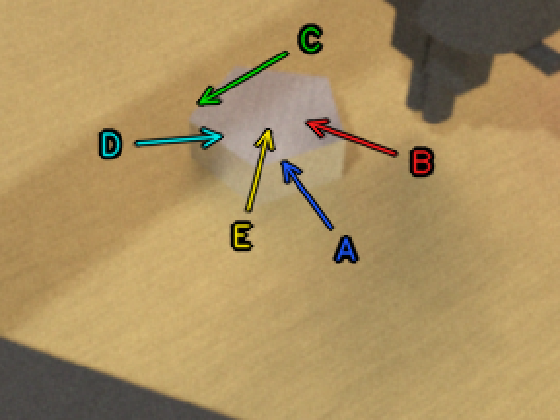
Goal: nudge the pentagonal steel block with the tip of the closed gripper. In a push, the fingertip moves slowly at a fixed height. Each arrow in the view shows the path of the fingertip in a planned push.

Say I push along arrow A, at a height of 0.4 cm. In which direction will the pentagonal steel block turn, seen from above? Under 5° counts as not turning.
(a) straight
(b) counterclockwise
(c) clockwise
a
